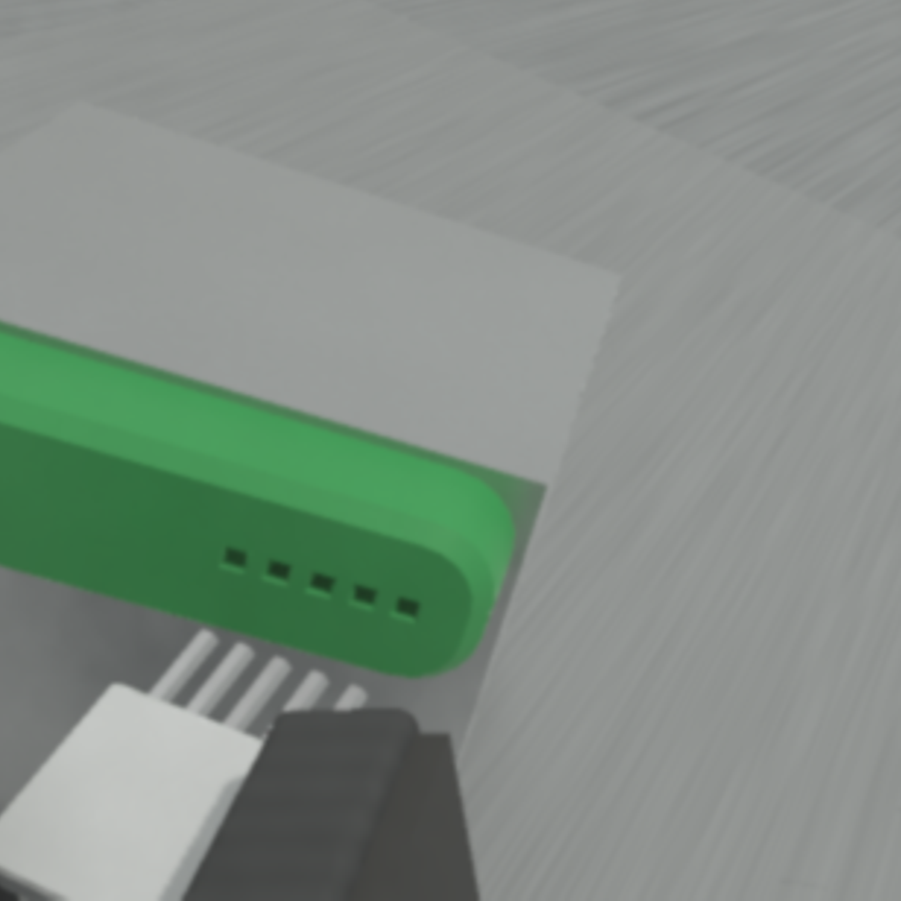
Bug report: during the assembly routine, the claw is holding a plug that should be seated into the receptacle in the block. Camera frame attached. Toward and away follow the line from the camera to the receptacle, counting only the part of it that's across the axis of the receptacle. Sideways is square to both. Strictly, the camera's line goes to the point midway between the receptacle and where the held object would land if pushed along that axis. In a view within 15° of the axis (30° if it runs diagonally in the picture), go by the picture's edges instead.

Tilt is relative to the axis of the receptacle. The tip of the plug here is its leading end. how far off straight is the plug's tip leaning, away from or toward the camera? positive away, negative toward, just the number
-27.4°

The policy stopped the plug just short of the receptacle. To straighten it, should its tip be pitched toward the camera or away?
Its tip should be pitched away from the camera.

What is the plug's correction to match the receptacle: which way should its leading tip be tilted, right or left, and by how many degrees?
Left, 9.3 degrees

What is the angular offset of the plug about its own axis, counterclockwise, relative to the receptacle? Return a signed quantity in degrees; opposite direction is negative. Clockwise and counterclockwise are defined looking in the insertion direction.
21.6

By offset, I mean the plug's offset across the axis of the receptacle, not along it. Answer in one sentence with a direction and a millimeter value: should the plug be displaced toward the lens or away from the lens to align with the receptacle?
It should be displaced 1 mm away from the lens.

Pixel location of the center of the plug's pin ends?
[283, 662]

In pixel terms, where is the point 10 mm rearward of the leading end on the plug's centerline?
[189, 784]

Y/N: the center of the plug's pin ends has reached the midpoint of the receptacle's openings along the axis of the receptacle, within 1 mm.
No

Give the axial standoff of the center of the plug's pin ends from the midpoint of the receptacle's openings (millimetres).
10 mm

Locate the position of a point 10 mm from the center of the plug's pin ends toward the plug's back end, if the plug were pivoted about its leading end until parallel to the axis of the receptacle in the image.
[227, 764]

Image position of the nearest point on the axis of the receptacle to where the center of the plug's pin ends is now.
[274, 668]

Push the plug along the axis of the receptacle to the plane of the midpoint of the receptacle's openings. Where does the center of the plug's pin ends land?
[328, 579]
